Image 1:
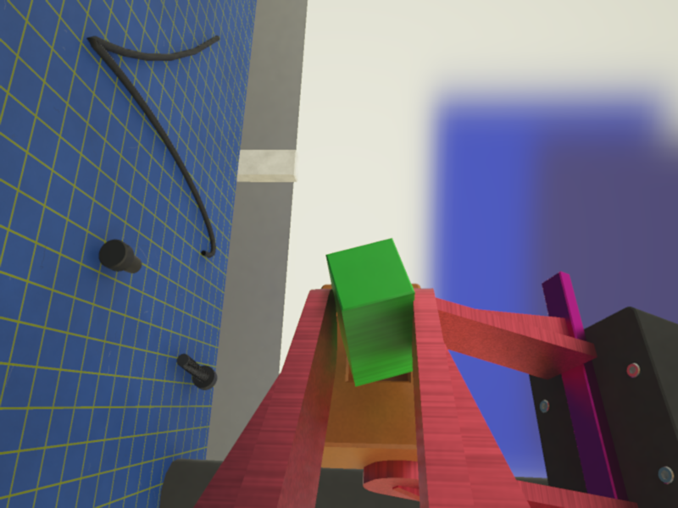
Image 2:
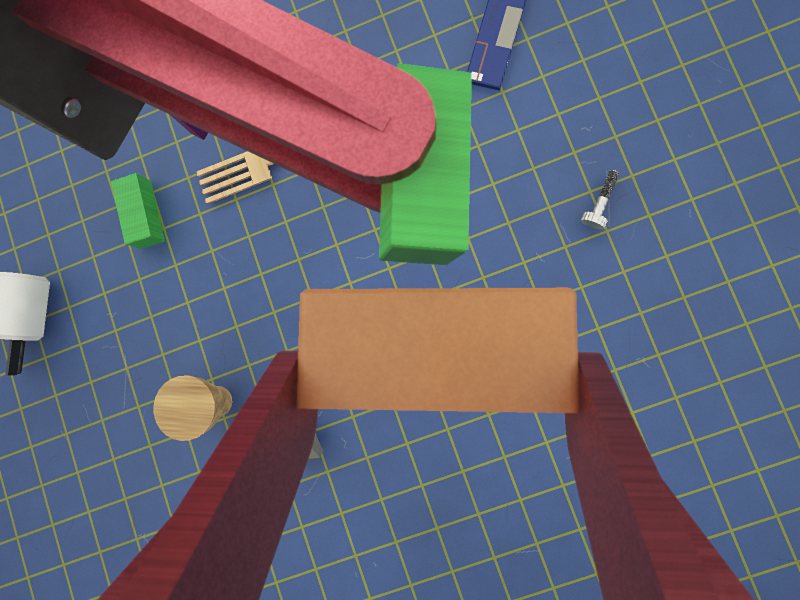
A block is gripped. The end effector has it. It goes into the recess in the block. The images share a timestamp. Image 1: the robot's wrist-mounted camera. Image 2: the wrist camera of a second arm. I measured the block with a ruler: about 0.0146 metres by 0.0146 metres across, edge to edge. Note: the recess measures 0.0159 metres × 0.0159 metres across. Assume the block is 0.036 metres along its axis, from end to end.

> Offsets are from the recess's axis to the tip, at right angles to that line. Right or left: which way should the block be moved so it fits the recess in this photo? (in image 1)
right
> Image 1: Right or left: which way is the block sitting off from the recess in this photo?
left
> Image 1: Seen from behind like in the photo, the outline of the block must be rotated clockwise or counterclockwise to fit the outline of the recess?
clockwise
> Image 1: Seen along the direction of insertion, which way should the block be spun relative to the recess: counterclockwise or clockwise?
It should be spun clockwise.
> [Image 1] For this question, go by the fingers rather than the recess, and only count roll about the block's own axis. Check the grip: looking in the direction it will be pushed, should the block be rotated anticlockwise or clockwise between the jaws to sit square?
It should be rotated clockwise between the jaws.
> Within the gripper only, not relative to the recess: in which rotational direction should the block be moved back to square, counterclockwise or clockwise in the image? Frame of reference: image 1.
Clockwise
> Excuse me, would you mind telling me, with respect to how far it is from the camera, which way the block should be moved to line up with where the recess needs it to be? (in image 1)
Farther from the camera
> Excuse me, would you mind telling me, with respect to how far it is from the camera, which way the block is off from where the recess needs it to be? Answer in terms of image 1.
Too near the camera
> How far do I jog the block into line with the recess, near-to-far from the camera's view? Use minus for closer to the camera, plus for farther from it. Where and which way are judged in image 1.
+4.2 mm
